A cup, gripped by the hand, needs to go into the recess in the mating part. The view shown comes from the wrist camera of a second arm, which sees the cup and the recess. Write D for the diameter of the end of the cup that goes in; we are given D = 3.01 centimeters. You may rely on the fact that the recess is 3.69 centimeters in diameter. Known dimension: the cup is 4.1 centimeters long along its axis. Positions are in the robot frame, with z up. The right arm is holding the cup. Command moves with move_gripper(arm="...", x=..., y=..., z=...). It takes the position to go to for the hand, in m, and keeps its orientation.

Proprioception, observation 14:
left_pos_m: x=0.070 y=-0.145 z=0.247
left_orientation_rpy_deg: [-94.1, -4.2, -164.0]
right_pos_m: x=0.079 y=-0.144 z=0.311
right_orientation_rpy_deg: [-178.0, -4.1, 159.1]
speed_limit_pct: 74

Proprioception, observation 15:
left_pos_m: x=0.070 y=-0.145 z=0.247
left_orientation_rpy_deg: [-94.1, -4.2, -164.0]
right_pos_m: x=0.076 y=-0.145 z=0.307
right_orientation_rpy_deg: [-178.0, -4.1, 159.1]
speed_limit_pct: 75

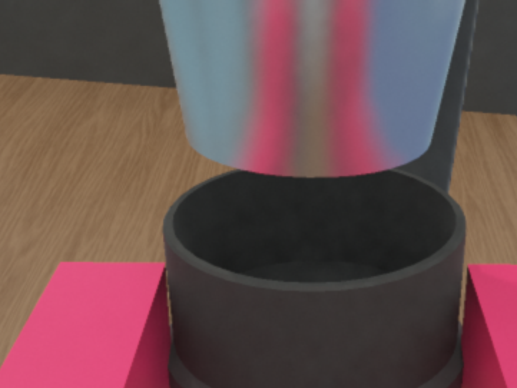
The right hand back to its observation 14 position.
move_gripper(arm="right", x=0.079, y=-0.144, z=0.311)

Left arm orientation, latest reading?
[-94.1, -4.2, -164.0]
